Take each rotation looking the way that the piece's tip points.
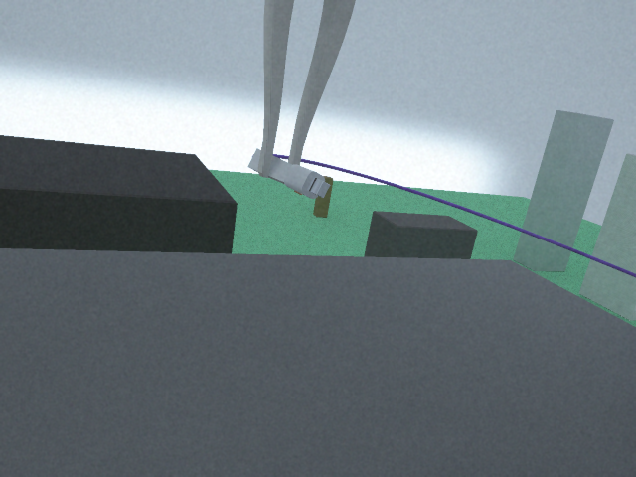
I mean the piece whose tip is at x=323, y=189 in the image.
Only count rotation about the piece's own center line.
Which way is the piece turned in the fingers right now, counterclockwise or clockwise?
Counterclockwise
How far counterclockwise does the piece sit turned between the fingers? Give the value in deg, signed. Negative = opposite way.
+18
